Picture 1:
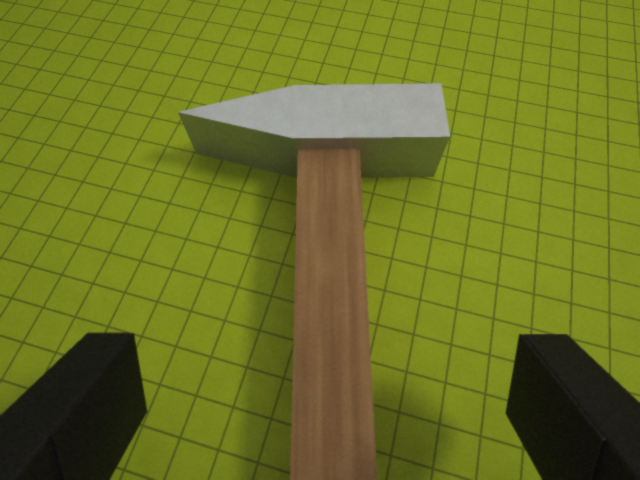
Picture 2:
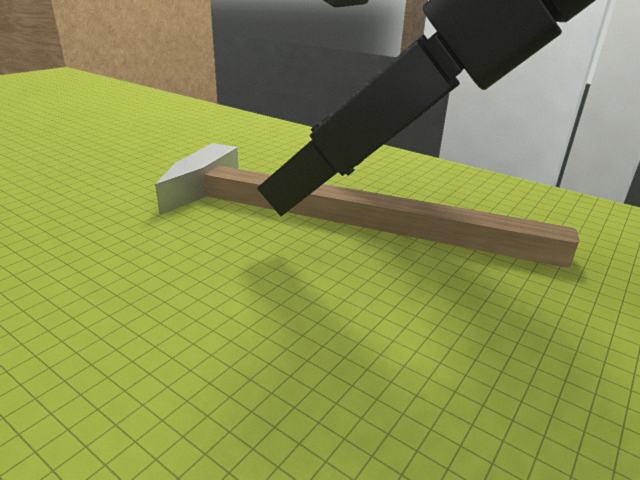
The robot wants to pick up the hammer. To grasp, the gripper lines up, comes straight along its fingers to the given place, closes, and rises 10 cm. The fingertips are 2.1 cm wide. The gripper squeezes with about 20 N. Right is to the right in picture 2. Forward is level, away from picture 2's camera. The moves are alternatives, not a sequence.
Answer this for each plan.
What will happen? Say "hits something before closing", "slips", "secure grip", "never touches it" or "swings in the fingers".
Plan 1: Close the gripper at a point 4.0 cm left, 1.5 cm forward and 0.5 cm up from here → never touches it
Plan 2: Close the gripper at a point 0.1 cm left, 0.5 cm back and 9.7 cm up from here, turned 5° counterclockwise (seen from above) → never touches it
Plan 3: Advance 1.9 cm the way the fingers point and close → secure grip
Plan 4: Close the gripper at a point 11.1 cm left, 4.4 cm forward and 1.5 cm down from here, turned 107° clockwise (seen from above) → hits something before closing
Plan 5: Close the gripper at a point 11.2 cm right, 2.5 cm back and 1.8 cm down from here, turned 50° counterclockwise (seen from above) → hits something before closing
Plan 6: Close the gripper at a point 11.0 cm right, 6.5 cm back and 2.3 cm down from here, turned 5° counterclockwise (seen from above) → hits something before closing
